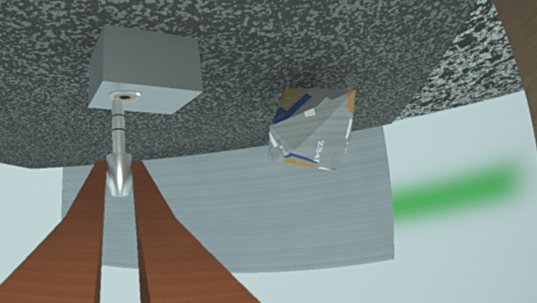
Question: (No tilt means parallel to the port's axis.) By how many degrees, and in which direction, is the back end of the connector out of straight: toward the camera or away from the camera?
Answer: 3°, toward the camera
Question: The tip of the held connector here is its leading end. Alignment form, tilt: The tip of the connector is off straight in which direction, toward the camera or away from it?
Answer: The tip is off straight by 3° away from the camera.
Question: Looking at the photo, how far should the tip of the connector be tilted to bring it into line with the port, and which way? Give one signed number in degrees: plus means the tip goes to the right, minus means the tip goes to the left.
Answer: 2°
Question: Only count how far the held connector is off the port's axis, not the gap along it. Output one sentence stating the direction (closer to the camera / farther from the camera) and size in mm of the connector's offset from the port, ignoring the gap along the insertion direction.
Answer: The connector is 6 mm closer to the camera.
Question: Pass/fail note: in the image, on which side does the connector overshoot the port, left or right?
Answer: Left
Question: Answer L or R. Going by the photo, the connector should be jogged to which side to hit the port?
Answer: R
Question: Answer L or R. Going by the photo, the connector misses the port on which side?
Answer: L
